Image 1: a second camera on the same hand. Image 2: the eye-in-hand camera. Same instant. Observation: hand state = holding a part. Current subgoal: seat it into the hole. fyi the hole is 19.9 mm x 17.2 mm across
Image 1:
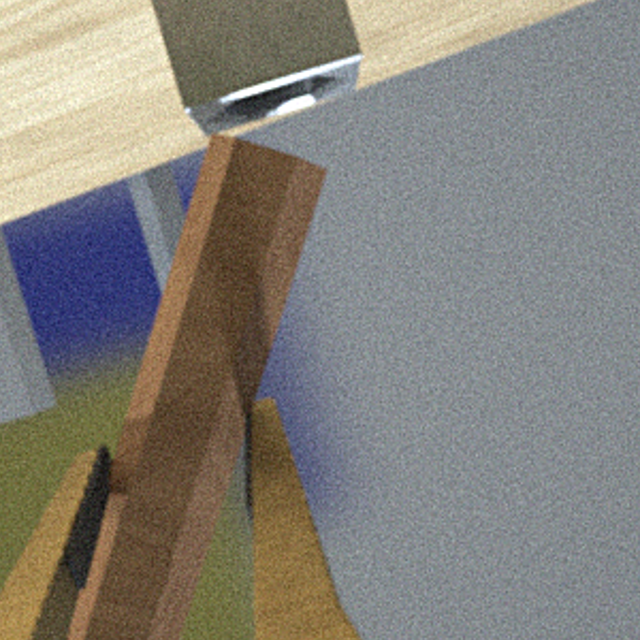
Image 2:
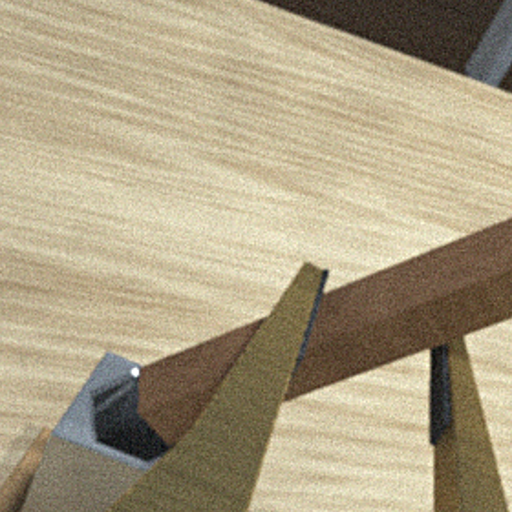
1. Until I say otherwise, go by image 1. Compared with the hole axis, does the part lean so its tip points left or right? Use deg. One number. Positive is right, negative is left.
34

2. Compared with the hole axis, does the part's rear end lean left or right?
left

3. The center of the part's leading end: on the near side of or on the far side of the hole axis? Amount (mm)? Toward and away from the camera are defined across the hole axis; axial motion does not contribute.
0.3 mm to the far side

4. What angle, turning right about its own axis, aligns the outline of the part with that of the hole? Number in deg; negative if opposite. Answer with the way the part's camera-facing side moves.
0

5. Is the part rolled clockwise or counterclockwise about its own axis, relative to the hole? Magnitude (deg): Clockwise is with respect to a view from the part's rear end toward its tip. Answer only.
0 degrees

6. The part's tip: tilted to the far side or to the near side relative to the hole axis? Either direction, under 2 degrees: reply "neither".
near side

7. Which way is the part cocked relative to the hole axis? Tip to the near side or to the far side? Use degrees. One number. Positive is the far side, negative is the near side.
-4

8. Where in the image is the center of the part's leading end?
(269, 151)

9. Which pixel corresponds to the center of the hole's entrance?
(277, 100)

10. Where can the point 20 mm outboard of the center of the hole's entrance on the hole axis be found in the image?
(317, 232)

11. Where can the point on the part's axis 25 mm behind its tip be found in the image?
(219, 313)

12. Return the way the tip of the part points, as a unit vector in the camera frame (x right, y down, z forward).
[0.30, -0.95, -0.10]

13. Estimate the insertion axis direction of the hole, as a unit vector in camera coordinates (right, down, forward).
[-0.29, -0.96, -0.03]

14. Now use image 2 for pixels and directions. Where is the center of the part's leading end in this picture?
(169, 399)

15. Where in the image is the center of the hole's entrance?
(143, 414)

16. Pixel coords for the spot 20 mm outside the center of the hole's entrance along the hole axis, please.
(172, 350)

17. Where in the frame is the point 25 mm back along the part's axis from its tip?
(277, 357)

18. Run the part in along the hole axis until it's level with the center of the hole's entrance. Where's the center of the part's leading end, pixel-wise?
(159, 419)

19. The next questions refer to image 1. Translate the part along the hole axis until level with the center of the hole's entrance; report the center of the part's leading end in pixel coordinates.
(256, 107)
